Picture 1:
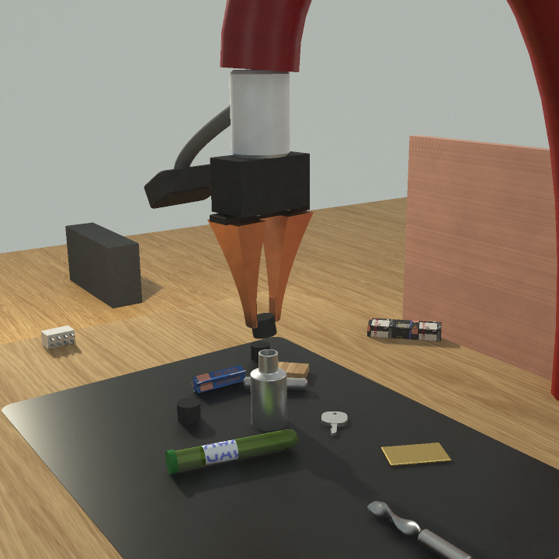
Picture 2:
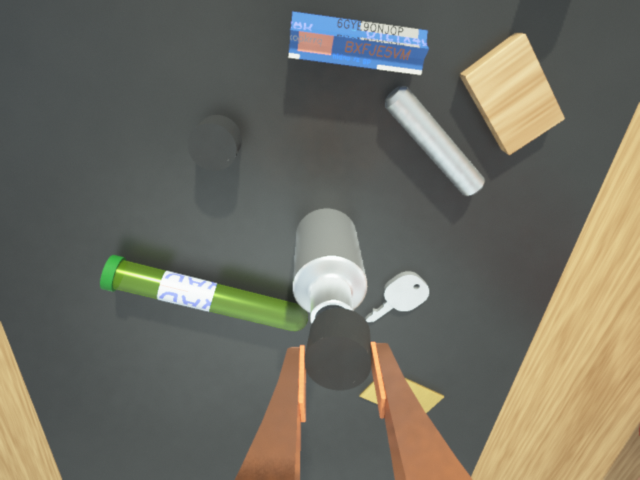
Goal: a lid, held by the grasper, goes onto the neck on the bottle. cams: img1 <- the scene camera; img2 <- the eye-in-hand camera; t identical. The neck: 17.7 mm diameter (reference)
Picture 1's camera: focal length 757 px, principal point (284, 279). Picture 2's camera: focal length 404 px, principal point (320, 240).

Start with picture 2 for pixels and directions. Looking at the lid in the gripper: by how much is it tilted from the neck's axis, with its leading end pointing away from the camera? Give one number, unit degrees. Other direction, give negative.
7

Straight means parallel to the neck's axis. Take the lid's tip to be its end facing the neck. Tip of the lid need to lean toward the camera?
Yes

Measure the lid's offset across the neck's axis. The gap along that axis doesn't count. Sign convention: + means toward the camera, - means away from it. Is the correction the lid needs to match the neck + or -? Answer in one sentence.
The correction is -.

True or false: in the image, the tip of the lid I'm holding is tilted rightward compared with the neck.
True

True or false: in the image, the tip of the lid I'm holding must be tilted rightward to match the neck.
False
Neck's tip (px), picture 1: (268, 352)
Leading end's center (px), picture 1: (265, 334)
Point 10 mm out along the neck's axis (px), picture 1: (268, 342)
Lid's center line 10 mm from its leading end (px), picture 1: (263, 324)
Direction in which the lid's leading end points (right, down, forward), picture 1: [0.17, 0.95, 0.26]
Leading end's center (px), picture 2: (340, 332)
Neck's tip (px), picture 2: (332, 318)
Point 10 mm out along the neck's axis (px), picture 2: (333, 336)
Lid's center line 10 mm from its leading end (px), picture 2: (338, 350)
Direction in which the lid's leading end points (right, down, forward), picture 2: [0.09, -0.38, 0.92]
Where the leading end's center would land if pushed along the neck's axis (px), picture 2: (337, 306)
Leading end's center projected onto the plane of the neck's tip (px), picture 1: (265, 350)

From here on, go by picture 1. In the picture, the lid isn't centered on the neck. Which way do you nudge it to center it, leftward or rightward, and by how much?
Rightward, 2.5 mm

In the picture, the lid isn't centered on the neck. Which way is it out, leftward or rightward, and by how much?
Leftward, 2.5 mm

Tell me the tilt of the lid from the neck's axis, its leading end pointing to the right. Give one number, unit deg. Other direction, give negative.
9

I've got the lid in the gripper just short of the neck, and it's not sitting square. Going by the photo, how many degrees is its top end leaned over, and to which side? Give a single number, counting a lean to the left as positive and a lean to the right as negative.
9°

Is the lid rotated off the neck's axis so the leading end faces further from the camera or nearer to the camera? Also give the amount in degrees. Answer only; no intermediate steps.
Nearer, 1 degree
